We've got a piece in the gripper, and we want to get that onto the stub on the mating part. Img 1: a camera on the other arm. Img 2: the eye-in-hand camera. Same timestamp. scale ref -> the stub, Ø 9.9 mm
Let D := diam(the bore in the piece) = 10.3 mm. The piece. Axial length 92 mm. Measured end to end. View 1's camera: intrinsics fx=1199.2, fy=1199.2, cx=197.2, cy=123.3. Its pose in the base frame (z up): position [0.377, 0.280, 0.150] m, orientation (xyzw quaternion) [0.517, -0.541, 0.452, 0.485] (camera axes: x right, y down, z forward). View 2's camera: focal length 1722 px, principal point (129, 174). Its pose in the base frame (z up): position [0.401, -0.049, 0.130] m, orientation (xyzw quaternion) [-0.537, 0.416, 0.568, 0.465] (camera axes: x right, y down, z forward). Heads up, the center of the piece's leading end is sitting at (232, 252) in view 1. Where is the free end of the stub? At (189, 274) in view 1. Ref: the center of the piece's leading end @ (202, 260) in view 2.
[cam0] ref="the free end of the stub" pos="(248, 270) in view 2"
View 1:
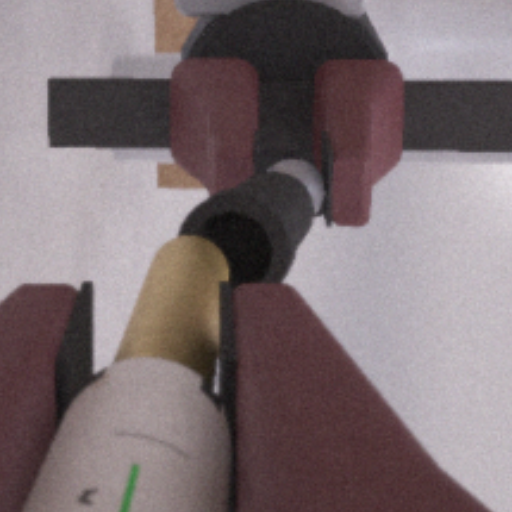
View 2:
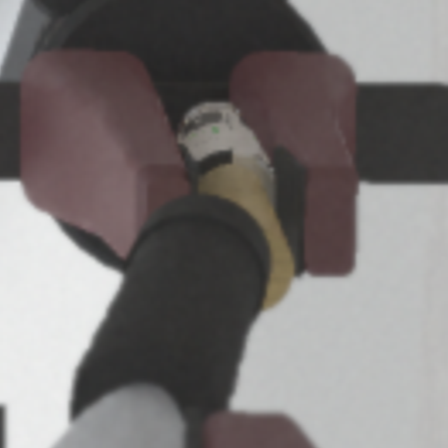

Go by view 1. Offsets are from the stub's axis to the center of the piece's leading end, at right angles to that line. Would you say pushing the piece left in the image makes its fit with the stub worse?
No

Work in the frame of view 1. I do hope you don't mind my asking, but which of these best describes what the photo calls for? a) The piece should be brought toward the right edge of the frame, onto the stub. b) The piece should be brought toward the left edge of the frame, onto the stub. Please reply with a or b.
b

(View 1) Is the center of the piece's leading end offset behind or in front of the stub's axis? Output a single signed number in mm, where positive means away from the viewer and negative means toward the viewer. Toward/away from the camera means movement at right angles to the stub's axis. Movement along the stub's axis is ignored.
-2.8

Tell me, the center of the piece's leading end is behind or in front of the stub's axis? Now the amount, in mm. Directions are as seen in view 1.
In front, 2.8 mm

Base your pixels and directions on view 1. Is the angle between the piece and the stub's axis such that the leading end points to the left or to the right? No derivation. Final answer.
Left

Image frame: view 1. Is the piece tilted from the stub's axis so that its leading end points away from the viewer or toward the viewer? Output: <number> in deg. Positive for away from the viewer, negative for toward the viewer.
-4
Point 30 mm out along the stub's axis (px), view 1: (202, 220)
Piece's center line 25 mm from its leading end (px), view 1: (258, 225)
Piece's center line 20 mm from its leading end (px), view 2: (181, 316)
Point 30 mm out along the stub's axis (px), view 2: (265, 333)
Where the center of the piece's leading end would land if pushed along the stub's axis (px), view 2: (201, 253)
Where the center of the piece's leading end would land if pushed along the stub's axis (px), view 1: (231, 260)

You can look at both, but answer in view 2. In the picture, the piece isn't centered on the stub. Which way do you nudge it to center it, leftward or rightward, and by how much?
Rightward, 5.2 mm

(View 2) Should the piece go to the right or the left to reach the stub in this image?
The right
